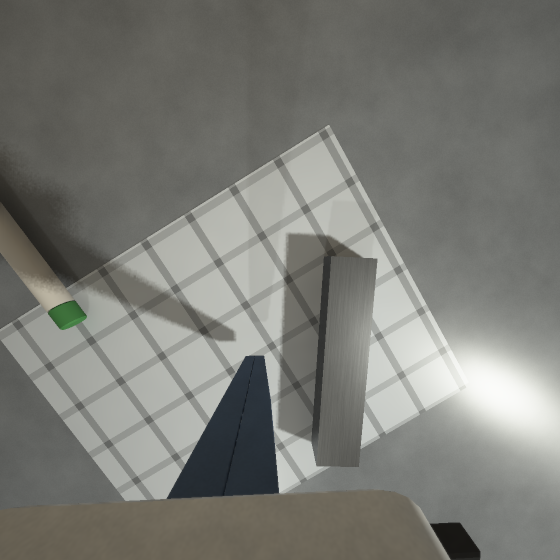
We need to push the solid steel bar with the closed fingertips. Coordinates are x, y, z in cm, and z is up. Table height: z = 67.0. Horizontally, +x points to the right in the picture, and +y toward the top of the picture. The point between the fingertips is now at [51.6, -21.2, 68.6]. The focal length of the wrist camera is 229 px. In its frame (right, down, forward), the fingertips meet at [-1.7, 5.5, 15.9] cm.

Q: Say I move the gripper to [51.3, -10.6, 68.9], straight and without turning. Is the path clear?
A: Yes.
